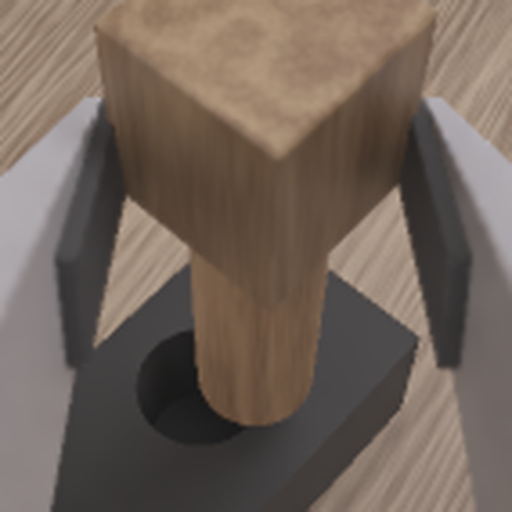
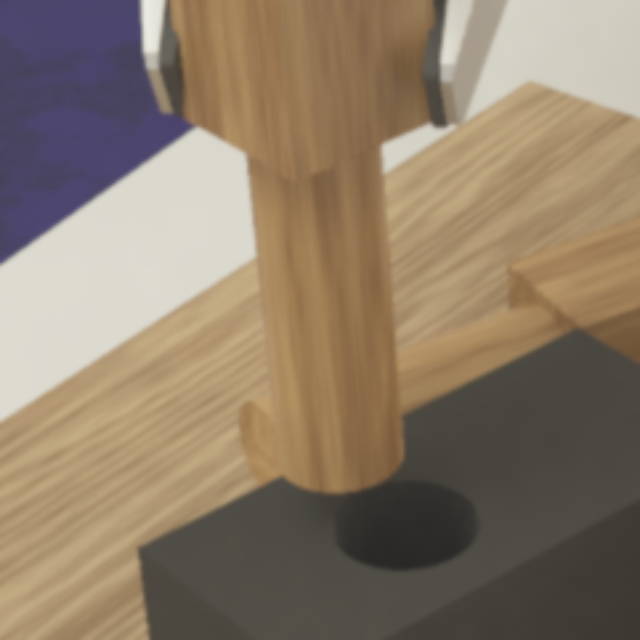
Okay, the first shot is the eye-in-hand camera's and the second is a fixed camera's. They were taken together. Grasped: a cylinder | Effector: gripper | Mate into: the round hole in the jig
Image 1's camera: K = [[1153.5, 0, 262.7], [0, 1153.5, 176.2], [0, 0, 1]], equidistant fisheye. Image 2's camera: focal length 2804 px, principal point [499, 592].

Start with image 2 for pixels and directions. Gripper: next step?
Shift the cylinder 9.4 mm right and 4.2 mm toward the camera. Then slide it straight in.
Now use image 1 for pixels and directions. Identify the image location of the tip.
[255, 372]
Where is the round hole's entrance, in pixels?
[200, 386]
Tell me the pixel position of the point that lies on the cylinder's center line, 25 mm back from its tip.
[257, 305]
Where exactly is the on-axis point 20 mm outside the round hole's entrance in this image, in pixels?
[194, 336]
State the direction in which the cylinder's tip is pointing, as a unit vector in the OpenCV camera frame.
[-0.02, 0.56, 0.83]
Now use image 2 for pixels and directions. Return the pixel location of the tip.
[340, 456]
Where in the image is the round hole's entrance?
[405, 524]
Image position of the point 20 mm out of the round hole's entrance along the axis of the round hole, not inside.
[400, 419]
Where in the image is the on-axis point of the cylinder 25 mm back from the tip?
[328, 318]
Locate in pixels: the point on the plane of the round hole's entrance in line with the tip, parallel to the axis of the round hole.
[344, 512]
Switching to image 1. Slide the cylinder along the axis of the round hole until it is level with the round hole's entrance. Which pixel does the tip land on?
[255, 398]
